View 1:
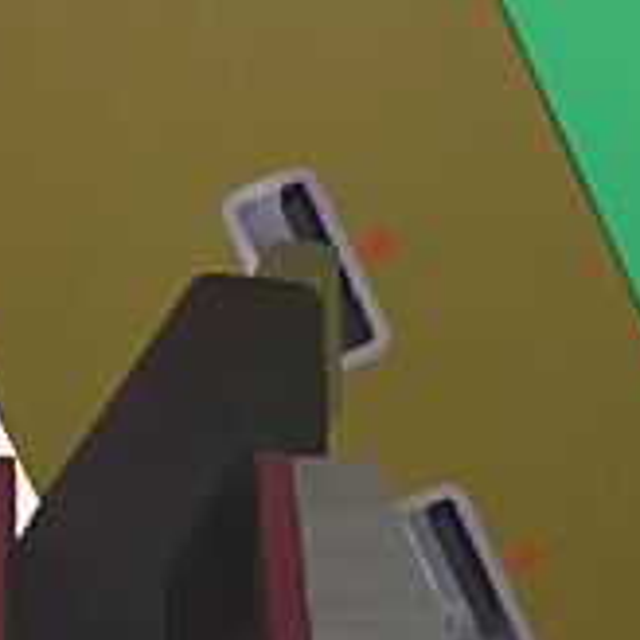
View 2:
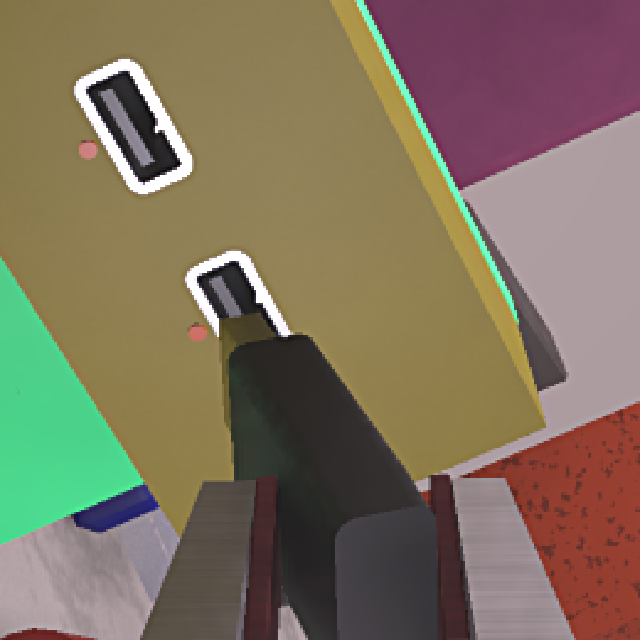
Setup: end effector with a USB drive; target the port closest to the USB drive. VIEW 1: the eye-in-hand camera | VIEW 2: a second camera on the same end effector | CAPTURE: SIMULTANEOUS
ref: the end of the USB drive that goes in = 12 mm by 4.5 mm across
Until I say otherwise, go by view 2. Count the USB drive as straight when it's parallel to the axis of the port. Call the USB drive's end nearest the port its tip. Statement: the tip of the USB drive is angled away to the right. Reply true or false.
false
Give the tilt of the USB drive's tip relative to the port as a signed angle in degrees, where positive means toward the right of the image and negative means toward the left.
-15°
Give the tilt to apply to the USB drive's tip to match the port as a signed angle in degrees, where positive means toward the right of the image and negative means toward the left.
+15°
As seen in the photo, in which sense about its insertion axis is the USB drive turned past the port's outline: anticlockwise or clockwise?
clockwise
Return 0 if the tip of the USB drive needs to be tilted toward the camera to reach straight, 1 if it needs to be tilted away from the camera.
0
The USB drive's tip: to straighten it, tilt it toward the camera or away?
Toward, by 7°.
